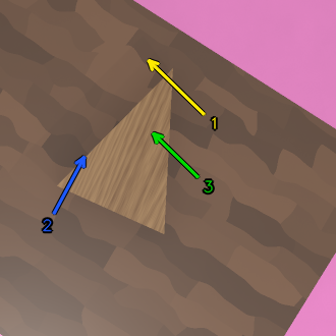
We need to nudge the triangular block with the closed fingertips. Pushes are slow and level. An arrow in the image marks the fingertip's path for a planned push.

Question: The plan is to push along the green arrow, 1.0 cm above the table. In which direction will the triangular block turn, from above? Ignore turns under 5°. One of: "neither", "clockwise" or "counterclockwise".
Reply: counterclockwise
